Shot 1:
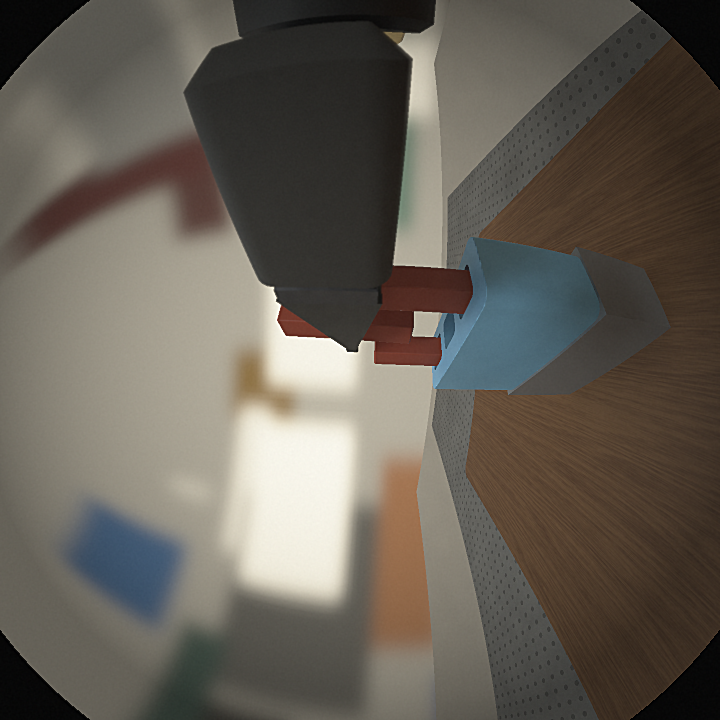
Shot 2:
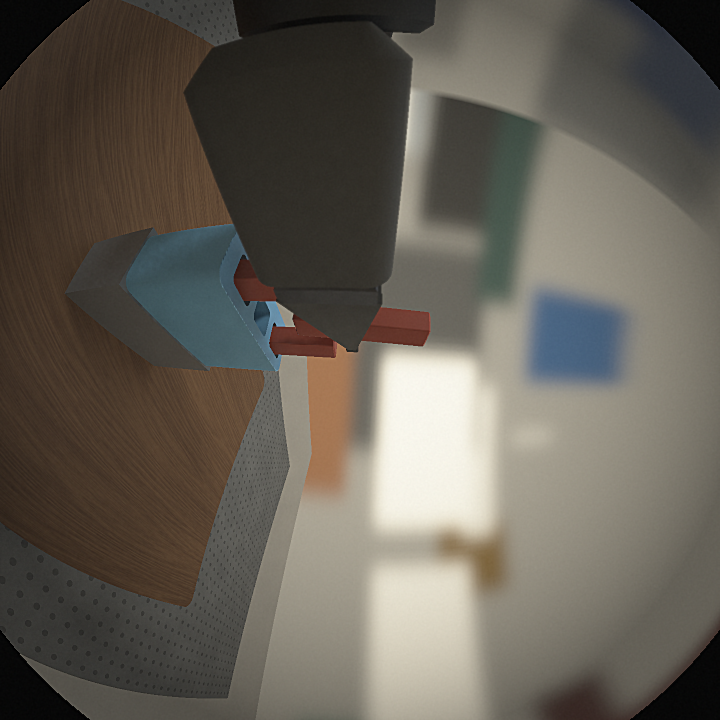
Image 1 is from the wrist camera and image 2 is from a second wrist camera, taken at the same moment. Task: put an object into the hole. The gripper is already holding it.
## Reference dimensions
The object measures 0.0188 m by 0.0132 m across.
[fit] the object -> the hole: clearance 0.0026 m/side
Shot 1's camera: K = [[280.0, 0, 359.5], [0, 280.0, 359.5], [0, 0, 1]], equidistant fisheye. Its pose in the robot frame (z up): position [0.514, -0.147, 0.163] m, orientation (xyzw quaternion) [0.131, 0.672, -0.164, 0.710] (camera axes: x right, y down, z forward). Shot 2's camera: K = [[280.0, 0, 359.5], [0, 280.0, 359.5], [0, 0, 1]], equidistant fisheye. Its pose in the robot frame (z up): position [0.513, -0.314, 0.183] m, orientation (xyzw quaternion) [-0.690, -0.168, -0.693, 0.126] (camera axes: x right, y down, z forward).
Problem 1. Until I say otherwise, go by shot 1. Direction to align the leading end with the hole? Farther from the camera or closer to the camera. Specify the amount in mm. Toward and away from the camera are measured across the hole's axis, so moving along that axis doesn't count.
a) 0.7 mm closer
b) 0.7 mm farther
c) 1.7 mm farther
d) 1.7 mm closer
d
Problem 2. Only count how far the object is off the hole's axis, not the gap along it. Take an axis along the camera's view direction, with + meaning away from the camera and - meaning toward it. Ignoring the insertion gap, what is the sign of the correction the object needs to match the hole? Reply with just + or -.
-
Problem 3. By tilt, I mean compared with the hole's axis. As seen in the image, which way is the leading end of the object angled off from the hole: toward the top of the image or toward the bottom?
bottom
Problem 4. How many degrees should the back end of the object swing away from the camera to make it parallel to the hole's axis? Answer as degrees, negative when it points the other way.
-1.0
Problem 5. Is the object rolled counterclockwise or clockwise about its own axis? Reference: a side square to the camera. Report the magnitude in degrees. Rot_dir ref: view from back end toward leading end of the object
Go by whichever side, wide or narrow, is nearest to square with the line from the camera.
Counterclockwise, 31.4 deg
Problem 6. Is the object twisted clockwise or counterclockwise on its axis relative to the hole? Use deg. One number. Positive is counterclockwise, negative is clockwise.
0.0
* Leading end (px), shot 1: (411, 326)
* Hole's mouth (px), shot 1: (448, 327)
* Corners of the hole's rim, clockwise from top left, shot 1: (452, 301), (455, 330), (445, 351), (443, 324)
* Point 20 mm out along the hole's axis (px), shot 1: (414, 325)
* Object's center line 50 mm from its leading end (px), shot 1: (324, 321)
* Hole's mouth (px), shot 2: (262, 315)
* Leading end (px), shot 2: (296, 318)
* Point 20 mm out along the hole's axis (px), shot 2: (294, 316)
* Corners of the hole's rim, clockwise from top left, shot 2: (260, 290), (270, 313), (264, 338), (252, 317)
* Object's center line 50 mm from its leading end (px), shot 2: (382, 325)
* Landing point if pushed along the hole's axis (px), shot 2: (263, 317)
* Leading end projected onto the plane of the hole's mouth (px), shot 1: (448, 328)
